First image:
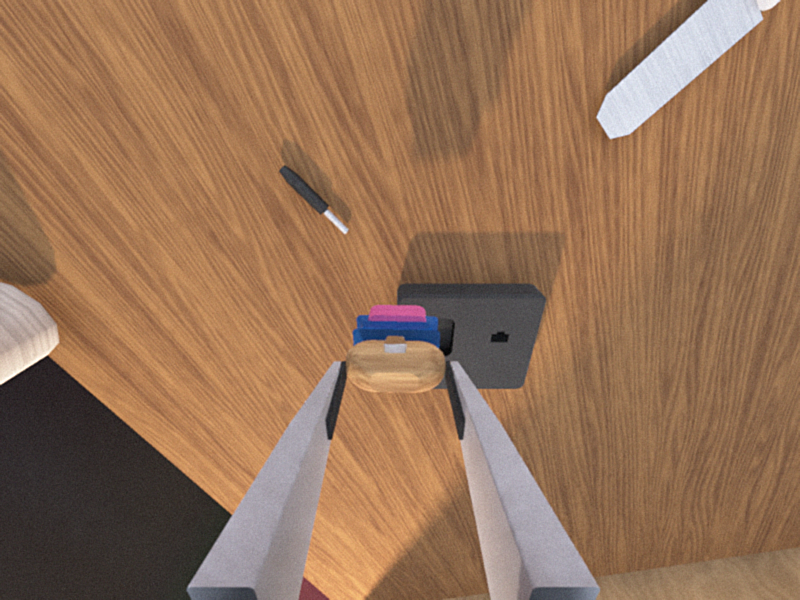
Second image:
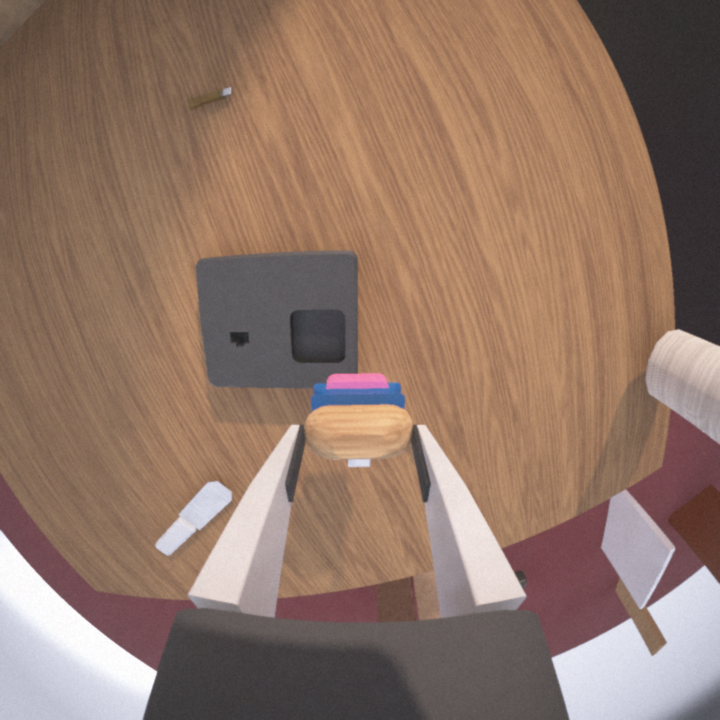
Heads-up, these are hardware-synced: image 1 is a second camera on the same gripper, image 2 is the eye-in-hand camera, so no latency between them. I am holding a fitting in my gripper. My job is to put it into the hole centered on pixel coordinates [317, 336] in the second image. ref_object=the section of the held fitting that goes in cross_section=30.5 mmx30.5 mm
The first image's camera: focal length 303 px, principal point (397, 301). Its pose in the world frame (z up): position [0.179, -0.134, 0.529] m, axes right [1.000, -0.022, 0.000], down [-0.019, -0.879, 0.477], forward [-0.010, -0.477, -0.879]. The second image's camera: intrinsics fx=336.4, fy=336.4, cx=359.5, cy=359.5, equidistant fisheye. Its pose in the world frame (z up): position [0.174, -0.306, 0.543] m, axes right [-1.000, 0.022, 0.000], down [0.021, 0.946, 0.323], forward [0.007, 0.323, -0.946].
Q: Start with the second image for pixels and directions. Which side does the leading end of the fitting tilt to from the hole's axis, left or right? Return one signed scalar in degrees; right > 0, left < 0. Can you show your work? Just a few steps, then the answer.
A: Leading end at (356, 399)
30 mm back along its center line: (358, 428)
If it were straight, that would be at (356, 429)
The difference has a component of 2.4 px right
At about 2.25 px/mm, that's 2.4 / 2.25 = 1.1 mm
Its rear end leans asin(1.1 / 30) = 2° that way, so its leading end points left
Final answer: -2

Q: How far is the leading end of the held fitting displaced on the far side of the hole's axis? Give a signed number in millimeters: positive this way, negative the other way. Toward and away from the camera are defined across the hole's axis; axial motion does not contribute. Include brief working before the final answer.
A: The second image: leading end at (356, 399), hole at (317, 336)
The first image: leading end at (397, 327), hole at (430, 338)
Let g be the gap along the axis, d the offset away from the second image's camera, and s the offset to the right in the second image
s ≈ 27.6 mm
In the second image it looks 21.3 mm out along the axis: 0.28 g + 0.93 d - 0.24 s = 21.3
In the first image it looks -8.7 mm out along the axis: 0.59 g - 0.75 d - 0.31 s = -8.7
Solving: g = 27.4 mm, d = 21.8 mm
Final answer: +21.8

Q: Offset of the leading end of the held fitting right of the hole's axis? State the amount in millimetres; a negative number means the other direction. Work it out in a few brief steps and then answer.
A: Leading end at (356, 399), hole at (317, 336)
Gap along the axis ≈ 27.2 mm
Pushed straight in, it lands at (357, 380)
Its miss has a component of 47.1 px right
Scale that way ≈ 1.71 px/mm
Offset = 47.1 / 1.71 = 27.5 mm
Final answer: +27.5

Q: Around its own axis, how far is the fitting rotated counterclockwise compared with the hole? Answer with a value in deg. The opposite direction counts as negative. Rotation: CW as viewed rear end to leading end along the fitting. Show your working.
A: Across its leading end, its midline runs from (329, 400) to (384, 399)
Matched to the hole, that would run from (329, 400) to (384, 399)
So it's rolled about 0°
Final answer: 0
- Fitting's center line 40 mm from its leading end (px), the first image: (394, 376)
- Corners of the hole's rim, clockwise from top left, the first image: (407, 318), (455, 318), (451, 356), (407, 356)
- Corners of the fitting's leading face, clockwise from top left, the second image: (328, 374), (385, 373), (383, 423), (330, 424)
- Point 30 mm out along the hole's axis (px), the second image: (310, 352)
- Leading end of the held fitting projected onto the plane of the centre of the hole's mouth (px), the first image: (397, 304)

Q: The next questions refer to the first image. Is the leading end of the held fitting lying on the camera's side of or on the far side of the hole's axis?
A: Camera's side

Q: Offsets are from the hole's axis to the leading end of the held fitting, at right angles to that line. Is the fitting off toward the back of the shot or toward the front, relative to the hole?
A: Toward the front
